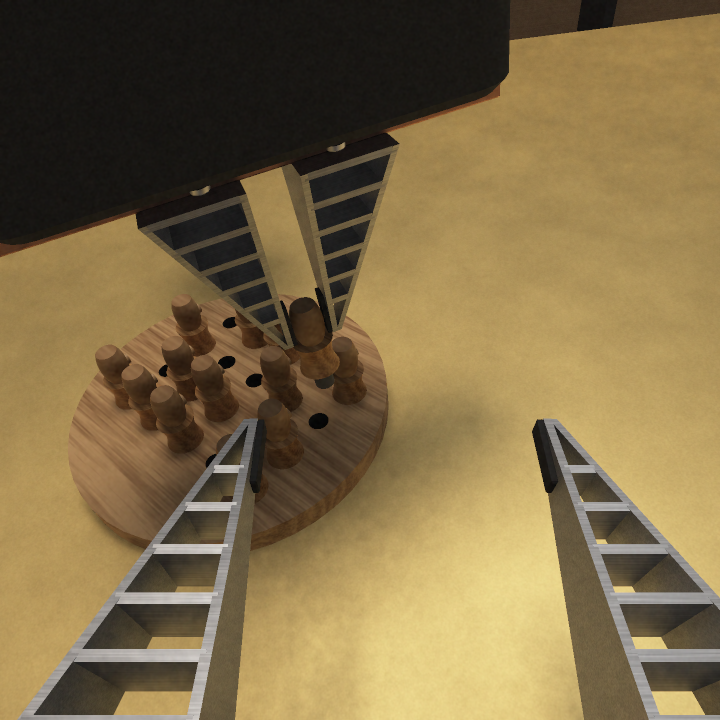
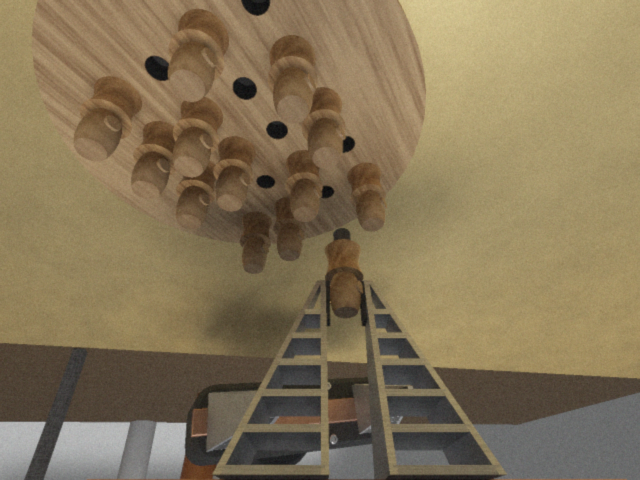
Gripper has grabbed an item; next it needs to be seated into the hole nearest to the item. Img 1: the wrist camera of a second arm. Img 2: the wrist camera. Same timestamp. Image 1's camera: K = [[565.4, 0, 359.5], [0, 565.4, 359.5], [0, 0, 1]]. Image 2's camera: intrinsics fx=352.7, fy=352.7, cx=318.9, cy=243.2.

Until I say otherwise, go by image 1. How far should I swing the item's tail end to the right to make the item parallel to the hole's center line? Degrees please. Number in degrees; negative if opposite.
3
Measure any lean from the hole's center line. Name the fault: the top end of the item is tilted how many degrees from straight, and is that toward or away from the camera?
3 degrees away from the camera
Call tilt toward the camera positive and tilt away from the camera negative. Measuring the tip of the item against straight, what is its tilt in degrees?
+3°
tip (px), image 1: [325, 382]
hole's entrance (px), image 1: [318, 421]
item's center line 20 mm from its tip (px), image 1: [313, 342]
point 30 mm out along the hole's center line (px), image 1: [306, 369]
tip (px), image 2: [341, 233]
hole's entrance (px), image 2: [325, 192]
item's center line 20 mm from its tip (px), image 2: [343, 273]
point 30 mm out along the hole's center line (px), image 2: [329, 246]
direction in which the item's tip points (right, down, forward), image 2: [0.00, -0.77, 0.64]
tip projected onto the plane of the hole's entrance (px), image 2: [337, 194]
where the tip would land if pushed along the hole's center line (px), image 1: [333, 419]
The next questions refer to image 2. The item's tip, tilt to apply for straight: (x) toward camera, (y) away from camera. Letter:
x
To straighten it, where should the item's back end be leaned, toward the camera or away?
It should be leaned away from the camera.
